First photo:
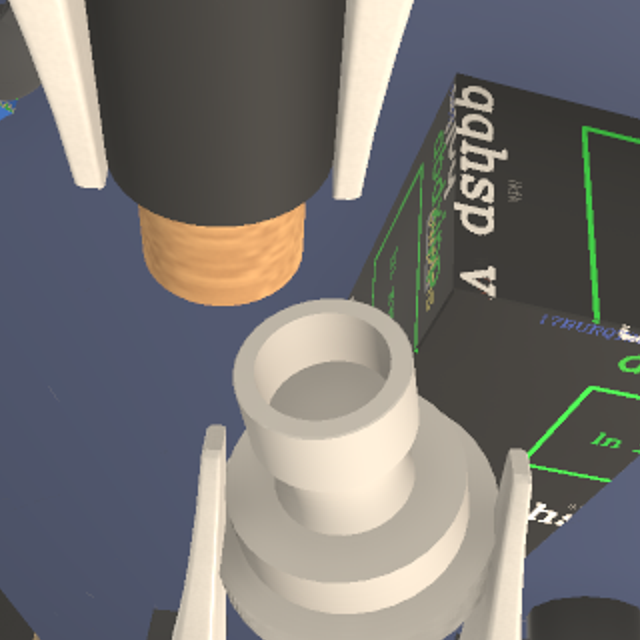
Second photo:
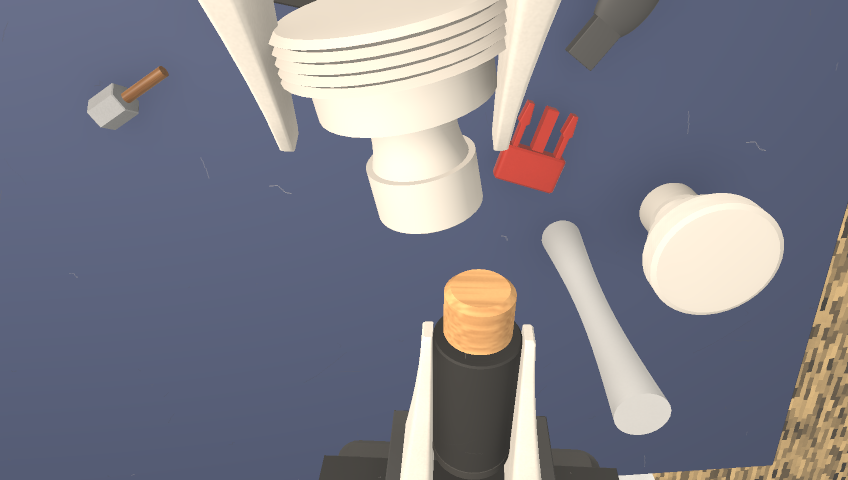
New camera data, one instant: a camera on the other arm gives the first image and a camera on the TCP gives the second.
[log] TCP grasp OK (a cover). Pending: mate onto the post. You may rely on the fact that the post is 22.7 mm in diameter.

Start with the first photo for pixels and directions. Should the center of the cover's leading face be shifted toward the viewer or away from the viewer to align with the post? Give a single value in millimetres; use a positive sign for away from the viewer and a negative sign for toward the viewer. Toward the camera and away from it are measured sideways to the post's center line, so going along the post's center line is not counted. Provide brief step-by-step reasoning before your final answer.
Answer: The first photo: leading end at [322, 364], post at [223, 255]
The second photo: leading end at [430, 203], post at [480, 287]
Let g be the gap along the axis, d the offset away from the first photo's camera, and s the offset to the right in the first photo
s ≈ 15.7 mm
In the first photo it looks 18.3 mm out along the axis: 0.69 g - 0.72 d + 0.05 s = 18.3
In the second photo it looks 23.0 mm out along the axis: 0.77 g + 0.63 d - 0.03 s = 23.0
Solving: g = 28.2 mm, d = 2.7 mm
Answer: -2.7

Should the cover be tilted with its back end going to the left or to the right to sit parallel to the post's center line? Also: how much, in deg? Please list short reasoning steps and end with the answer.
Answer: Leading end at [322, 364]
50 mm back along its center line: [354, 522]
If it were straight, that would be at [309, 517]
The difference has a component of 44.7 px to the right
At about 4.95 px/mm, that's 44.7 / 4.95 = 9.0 mm
Its back end leans asin(9.0 / 50) = 10° that way, so its leading end points to the left
Answer: 10° left

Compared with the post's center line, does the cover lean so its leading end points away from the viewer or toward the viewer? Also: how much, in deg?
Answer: 2° away
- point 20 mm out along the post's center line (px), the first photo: [226, 343]
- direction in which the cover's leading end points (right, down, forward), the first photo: [-0.14, -0.62, -0.77]
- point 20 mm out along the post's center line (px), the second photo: [483, 234]
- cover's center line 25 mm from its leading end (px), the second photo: [413, 124]
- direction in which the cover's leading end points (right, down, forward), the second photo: [0.19, 0.81, 0.56]
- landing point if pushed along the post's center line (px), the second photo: [430, 280]
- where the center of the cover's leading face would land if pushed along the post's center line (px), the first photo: [332, 246]
